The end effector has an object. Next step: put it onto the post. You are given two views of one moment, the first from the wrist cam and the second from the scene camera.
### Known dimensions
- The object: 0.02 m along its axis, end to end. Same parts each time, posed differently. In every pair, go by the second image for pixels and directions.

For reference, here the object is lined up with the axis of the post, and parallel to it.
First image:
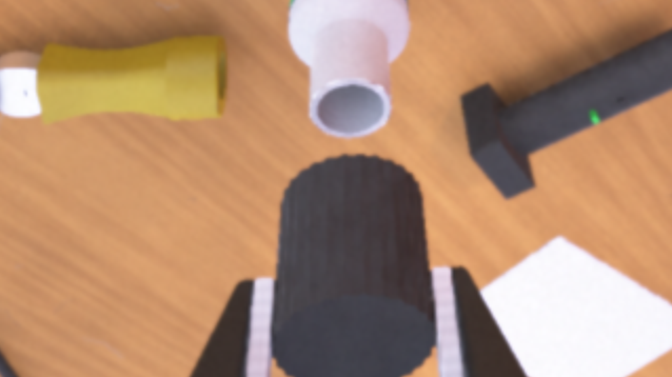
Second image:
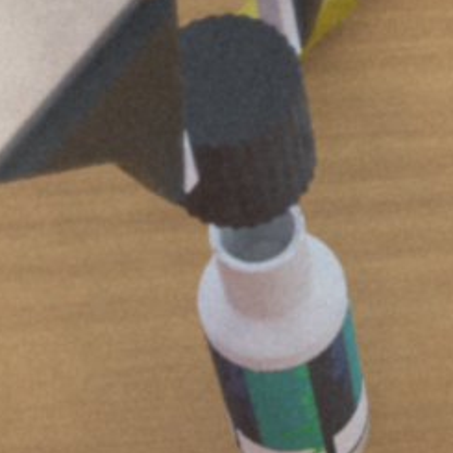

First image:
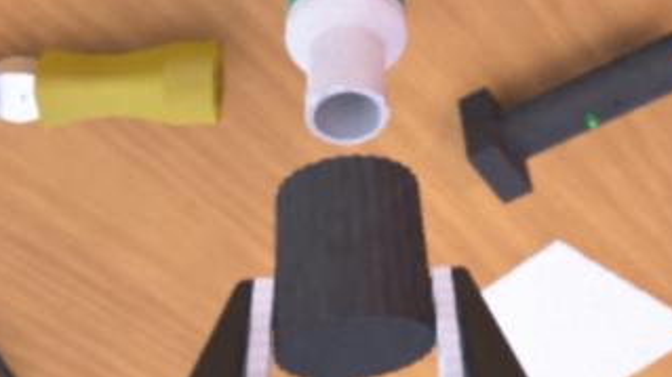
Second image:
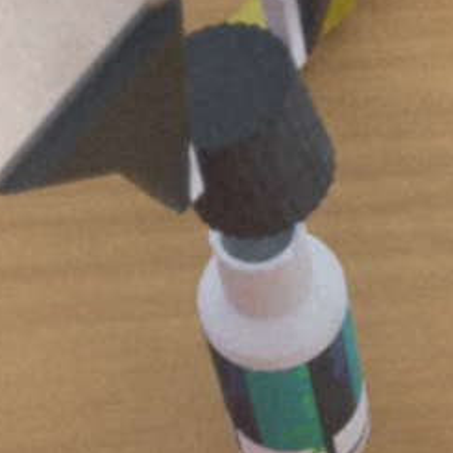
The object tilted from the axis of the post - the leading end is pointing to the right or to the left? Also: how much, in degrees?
Right, 8.9 degrees
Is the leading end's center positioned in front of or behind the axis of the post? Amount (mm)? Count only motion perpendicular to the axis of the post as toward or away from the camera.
In front, 2.5 mm
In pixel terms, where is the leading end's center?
(263, 175)
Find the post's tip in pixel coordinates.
(256, 229)

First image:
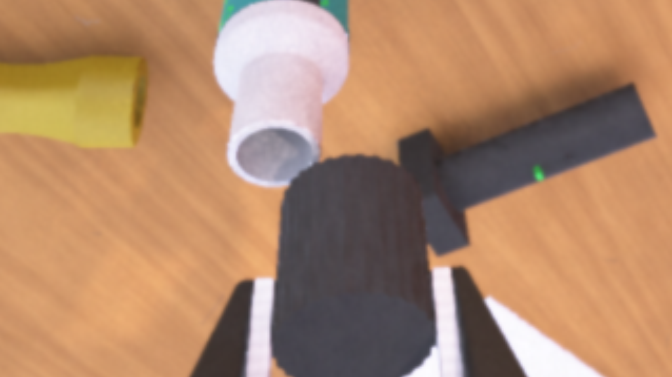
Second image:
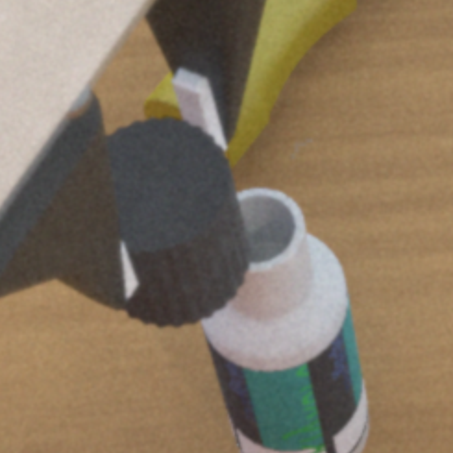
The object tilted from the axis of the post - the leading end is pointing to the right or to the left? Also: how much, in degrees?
Right, 0.3 degrees
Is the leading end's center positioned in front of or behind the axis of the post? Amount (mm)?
In front, 4.0 mm
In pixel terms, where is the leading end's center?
(176, 261)
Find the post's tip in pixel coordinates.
(256, 229)
